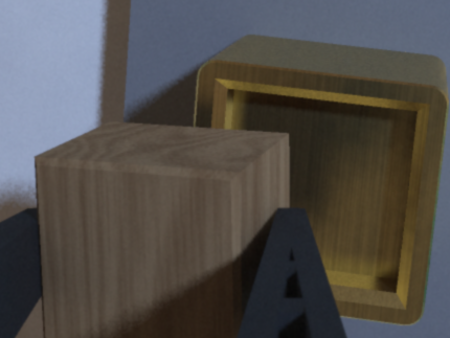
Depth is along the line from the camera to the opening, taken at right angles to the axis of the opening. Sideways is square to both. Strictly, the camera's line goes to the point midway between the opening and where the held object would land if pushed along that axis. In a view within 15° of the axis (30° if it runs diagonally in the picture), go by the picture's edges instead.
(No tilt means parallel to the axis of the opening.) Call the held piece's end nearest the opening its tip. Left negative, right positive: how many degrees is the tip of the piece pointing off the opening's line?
8°

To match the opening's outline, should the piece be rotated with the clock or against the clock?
with

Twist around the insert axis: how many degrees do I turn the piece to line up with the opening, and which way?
6°, clockwise

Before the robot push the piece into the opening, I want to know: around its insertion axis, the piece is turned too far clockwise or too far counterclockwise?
Too far counterclockwise

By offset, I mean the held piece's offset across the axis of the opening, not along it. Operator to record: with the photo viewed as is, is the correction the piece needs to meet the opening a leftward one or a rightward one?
Rightward

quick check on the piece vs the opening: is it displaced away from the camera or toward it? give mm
away from the camera, 9.3 mm
